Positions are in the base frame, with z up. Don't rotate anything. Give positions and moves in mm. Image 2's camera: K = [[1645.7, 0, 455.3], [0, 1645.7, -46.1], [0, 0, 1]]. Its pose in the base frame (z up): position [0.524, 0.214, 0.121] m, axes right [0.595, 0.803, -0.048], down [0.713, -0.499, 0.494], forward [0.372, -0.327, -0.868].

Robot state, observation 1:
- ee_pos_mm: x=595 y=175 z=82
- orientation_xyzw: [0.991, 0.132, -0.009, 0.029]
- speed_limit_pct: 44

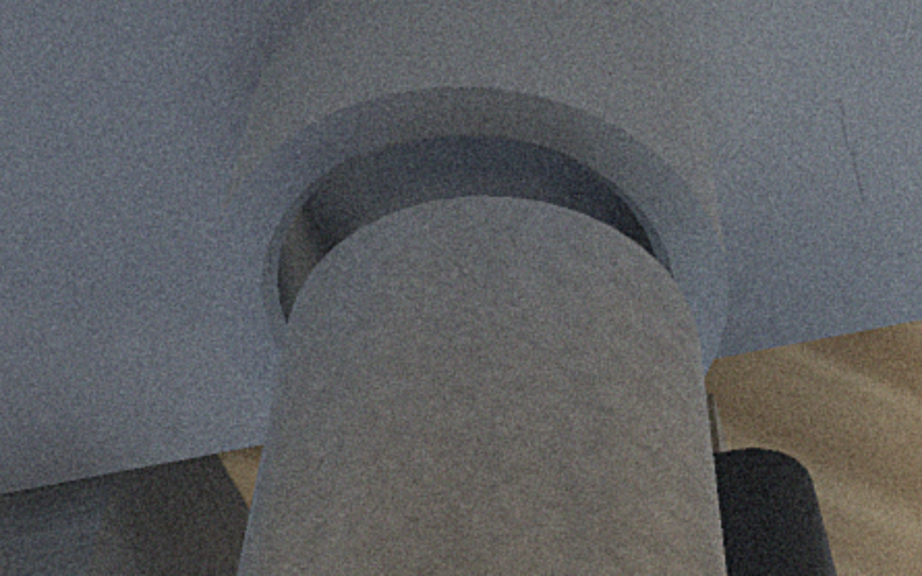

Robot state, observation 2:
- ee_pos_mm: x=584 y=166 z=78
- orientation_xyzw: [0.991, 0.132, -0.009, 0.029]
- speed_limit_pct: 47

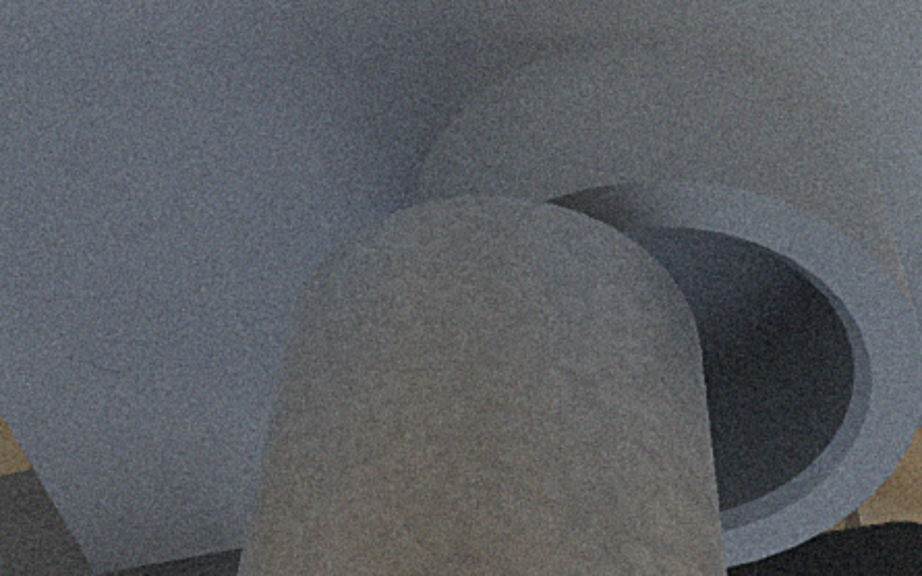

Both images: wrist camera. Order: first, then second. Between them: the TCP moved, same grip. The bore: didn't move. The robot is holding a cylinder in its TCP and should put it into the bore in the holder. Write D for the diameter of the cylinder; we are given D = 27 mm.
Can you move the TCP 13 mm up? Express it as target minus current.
x=0 y=0 z=13
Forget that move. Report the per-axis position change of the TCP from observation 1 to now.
x=-11 y=-9 z=-4
